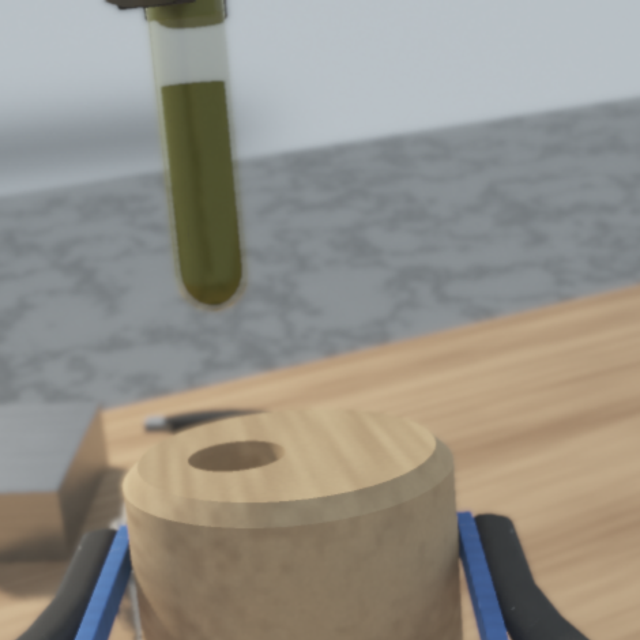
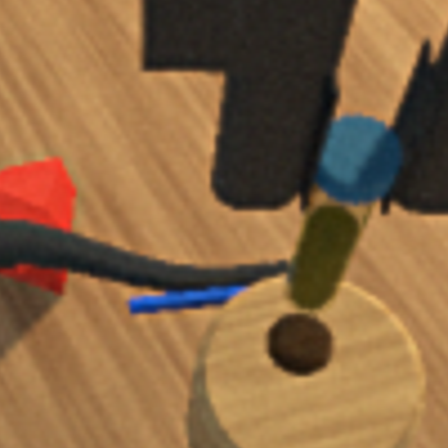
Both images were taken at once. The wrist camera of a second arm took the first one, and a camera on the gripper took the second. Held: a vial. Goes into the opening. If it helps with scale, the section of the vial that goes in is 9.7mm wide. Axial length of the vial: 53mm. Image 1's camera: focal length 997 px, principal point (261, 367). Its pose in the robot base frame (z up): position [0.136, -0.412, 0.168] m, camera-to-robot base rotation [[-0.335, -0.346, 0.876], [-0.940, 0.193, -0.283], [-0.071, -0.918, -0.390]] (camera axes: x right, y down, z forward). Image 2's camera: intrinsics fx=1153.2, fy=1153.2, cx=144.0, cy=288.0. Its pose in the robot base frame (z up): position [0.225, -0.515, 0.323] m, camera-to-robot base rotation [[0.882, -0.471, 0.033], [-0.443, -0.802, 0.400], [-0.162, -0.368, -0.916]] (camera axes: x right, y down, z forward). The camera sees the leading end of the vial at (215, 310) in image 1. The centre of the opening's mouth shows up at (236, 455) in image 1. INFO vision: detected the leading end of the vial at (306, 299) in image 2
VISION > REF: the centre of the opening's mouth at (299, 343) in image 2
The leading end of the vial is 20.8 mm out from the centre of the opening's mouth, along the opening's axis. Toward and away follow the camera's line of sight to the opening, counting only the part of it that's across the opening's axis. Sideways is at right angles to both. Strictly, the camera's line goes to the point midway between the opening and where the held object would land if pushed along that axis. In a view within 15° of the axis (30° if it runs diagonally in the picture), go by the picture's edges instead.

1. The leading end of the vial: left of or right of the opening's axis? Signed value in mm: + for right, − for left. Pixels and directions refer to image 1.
-0.8
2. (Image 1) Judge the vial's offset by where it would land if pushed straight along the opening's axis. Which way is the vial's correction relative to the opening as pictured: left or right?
Right
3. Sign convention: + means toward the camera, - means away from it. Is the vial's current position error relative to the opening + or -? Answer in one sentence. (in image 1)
The error is +.
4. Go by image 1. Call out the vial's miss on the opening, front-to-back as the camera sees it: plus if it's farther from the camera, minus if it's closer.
-1.4 mm
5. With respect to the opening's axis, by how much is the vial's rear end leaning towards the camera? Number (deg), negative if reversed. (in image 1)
0.0
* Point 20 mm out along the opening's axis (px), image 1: (222, 314)
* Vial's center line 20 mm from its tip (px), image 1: (200, 158)
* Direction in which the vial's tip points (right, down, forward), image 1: [0.09, 0.97, 0.22]
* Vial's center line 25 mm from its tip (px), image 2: (328, 237)
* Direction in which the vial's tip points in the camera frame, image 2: [-0.01, 0.41, 0.91]
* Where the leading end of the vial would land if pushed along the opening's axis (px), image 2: (291, 341)
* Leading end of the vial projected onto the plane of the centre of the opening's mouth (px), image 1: (230, 459)
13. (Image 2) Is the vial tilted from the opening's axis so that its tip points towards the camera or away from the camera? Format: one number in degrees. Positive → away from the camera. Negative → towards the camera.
0.2
